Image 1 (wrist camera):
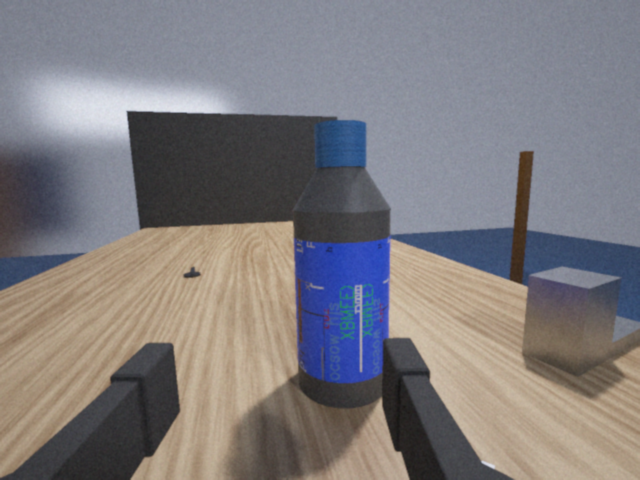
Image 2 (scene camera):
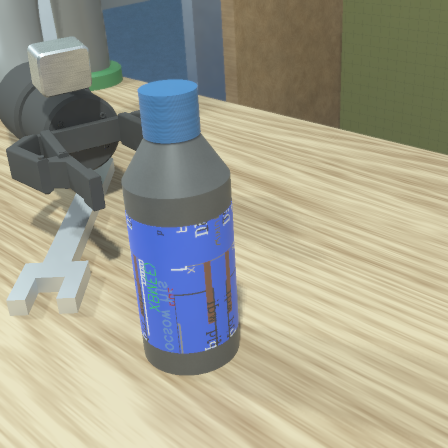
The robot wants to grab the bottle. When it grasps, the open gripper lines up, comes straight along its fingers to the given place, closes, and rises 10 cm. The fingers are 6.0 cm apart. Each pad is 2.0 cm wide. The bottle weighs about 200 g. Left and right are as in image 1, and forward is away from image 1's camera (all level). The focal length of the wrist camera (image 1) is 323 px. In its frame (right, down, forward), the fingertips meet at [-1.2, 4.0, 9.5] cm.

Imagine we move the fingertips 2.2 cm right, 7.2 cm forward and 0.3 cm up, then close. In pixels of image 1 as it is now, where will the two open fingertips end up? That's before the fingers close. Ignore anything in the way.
[281, 287] and [399, 285]

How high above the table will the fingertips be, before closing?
6.6 cm

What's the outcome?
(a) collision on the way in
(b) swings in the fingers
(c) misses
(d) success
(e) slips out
e
